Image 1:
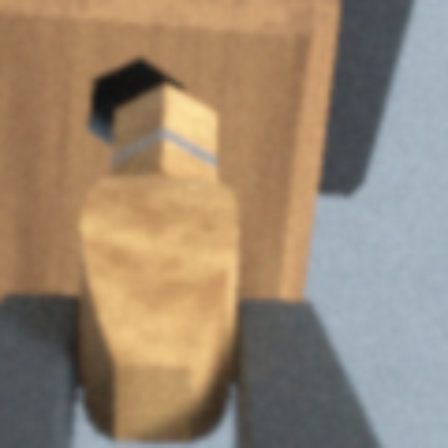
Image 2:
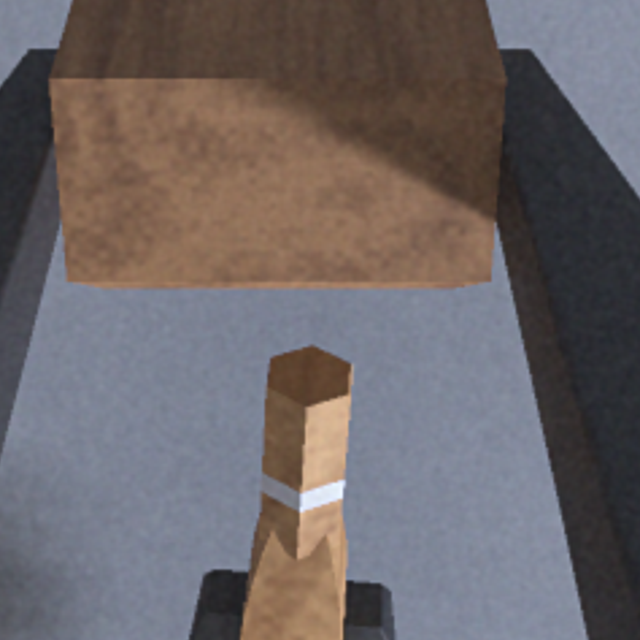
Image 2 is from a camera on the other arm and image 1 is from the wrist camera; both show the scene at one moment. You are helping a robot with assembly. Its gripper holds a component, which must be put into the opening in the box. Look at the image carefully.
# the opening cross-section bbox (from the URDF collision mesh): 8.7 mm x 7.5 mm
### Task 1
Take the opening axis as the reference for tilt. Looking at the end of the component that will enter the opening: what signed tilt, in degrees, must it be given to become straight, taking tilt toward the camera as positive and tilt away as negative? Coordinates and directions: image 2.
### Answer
-2.6°

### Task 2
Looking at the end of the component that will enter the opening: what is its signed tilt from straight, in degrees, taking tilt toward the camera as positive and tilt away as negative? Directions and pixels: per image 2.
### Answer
2.6°

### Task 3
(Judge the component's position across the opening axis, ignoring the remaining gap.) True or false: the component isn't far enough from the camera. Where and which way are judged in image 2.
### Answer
True

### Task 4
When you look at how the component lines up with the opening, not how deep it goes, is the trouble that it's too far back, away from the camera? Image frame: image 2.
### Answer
No

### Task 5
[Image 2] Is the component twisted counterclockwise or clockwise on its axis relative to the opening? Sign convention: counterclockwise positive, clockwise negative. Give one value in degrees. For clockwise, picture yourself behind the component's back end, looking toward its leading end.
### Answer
4.1

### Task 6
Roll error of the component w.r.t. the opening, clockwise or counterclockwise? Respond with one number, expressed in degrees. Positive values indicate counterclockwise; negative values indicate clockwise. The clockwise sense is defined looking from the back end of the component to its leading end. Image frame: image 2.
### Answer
4.1
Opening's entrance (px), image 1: [136, 108]
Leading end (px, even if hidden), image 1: [165, 137]
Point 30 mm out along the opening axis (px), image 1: [145, 236]
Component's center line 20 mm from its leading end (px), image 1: [160, 239]
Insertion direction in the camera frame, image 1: [-0.03, -0.38, 0.92]
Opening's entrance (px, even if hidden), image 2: [289, 238]
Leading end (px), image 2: [310, 375]
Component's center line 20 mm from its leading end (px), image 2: [299, 538]
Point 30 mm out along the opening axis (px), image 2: [290, 508]
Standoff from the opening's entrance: 13.0 mm
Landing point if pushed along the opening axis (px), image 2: [310, 250]
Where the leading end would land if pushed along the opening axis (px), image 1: [160, 88]
